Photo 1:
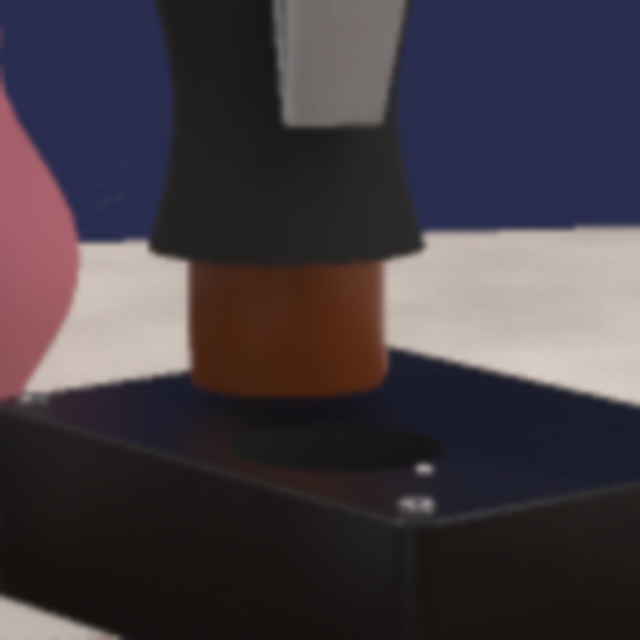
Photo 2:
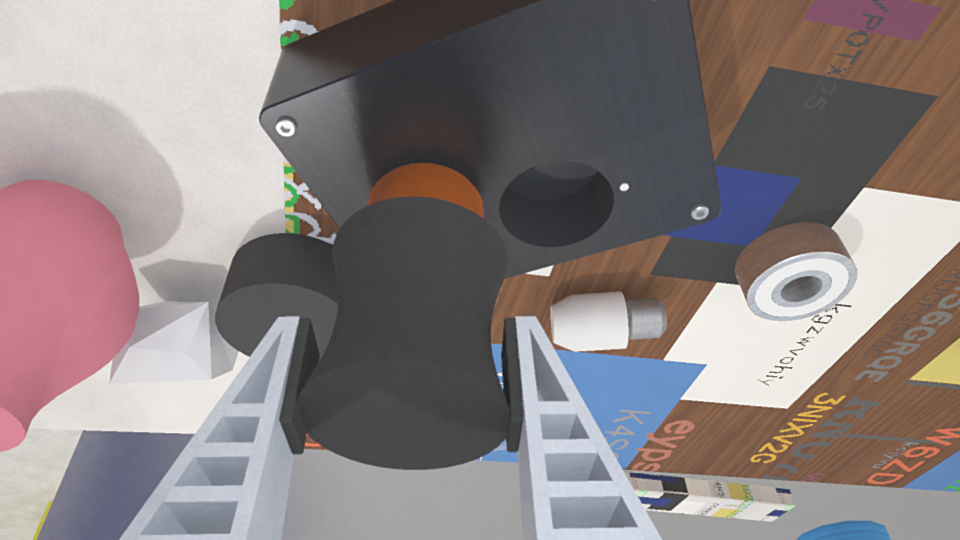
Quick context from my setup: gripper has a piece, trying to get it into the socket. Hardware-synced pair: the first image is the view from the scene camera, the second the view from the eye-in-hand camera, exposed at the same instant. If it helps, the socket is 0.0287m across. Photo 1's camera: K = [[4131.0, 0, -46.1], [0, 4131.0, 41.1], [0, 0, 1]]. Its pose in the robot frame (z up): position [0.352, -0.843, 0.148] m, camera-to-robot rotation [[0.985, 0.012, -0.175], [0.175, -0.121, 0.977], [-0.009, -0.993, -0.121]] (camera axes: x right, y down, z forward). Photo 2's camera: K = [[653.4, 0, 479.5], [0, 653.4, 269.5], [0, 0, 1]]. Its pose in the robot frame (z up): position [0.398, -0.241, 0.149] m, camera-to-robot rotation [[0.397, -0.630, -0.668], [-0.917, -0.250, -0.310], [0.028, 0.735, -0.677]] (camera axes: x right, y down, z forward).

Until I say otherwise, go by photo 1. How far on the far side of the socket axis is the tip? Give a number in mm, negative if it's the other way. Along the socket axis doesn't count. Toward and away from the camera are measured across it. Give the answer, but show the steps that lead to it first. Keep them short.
Photo 1: tip at [287, 381], socket at [338, 448]
Photo 2: tip at [426, 206], socket at [556, 206]
Let g be the gap along the axis, d the offset away from photo 1's camera, and s the offset to the right in photo 1
s ≈ -7.0 mm
In photo 1 it looks 9.2 mm out along the axis: 0.98 g + 0.22 d = 9.2
In photo 2 it looks -30.8 mm across the axis (right is positive): -0.87 d + 0.5 s = -30.8
Solving: g = 2.3 mm, d = 31.4 mm
=> 31.4
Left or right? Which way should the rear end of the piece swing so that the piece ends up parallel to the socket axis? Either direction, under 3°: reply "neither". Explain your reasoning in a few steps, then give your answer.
Tip at [287, 381]
30 mm back along its center line: [285, 168]
If it were straight, that would be at [287, 170]
The difference has a component of 2.1 px left
At about 7.19 px/mm, that's 2.1 / 7.19 = 0.3 mm
Its rear end leans asin(0.3 / 30) = 1° that way, so its tip points right
=> neither
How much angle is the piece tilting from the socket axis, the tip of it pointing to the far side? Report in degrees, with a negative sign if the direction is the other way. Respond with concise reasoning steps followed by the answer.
If it were straight, the piece would be seen about 78° from end-on
It's seen about 81° from end-on
Its rear end leans 81 - 78 = 3° to the far side, so its tip points to the near side
=> -3
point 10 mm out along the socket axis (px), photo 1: [339, 374]
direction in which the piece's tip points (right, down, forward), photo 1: [0.02, 1.00, 0.08]
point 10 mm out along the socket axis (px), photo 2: [560, 234]
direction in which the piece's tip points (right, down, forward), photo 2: [0.01, -0.73, 0.68]
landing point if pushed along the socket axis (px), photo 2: [426, 199]
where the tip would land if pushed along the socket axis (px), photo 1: [287, 398]
